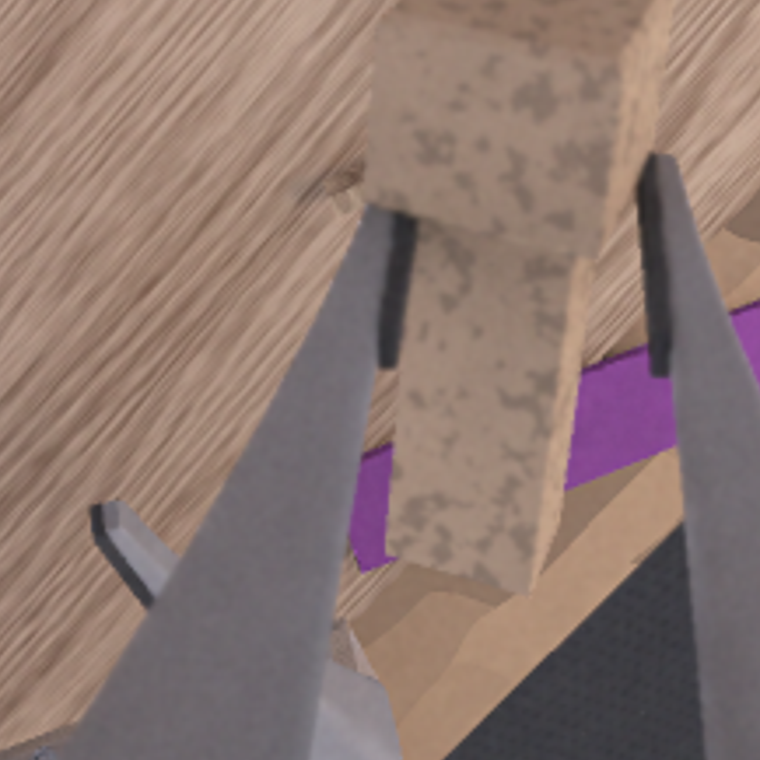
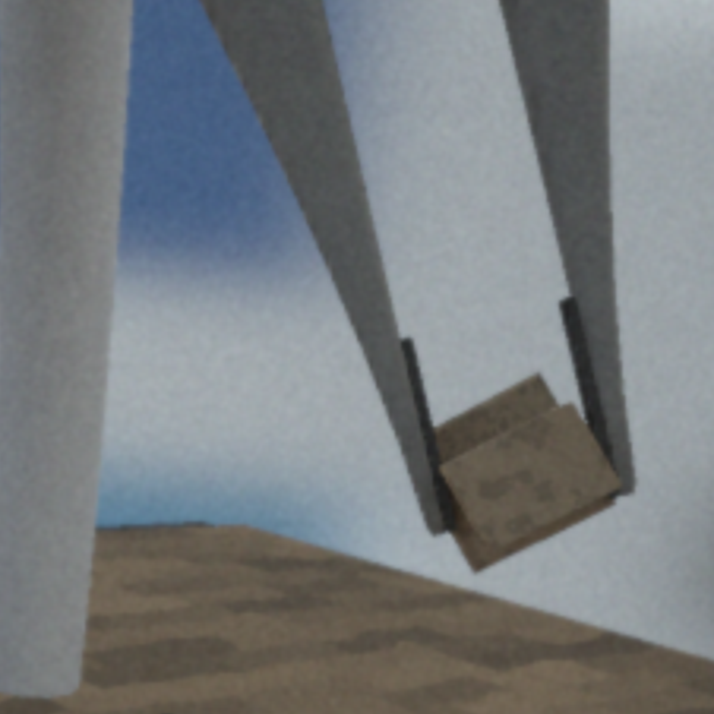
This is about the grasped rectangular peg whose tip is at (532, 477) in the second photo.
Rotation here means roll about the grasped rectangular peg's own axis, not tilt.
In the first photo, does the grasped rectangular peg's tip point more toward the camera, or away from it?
Away
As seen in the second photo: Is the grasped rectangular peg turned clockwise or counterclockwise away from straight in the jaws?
Counterclockwise
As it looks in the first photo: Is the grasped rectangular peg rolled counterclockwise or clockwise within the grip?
Clockwise
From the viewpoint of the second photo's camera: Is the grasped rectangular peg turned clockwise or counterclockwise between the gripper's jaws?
Counterclockwise
